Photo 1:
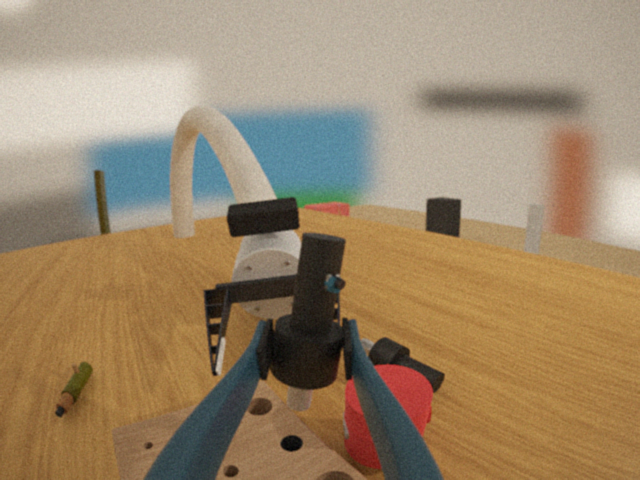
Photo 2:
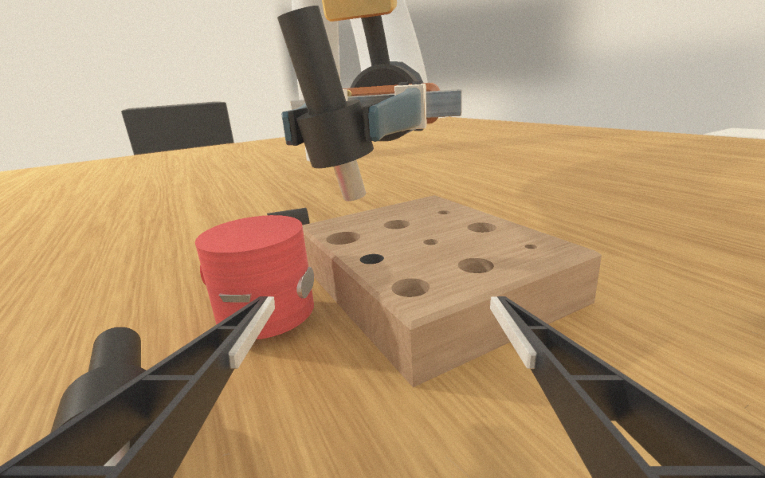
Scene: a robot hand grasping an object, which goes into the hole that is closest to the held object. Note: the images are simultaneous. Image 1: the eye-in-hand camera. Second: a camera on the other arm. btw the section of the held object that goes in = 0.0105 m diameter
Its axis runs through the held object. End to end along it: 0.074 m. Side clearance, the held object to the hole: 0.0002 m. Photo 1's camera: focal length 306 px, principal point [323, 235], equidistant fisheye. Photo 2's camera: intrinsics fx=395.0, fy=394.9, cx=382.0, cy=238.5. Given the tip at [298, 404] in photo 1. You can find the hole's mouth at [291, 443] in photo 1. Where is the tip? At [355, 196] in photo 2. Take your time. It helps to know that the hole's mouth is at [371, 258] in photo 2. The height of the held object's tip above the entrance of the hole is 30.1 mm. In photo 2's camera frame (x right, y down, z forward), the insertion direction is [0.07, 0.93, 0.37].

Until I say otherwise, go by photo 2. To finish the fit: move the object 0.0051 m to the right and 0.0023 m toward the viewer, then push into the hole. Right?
No. Swing the object's upper end 11.2 degrees to the right and 3.3 degrees away from the viewer, pivoting on its tip. Then make that move, and guide it straight in.
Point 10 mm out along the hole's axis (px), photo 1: [289, 431]
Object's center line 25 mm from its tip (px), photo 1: [305, 357]
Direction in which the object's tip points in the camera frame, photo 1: [-0.15, 0.98, 0.13]
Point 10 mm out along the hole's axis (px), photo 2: [370, 239]
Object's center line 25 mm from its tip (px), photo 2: [338, 141]
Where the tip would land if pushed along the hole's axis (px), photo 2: [360, 257]
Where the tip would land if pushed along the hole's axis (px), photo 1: [302, 445]
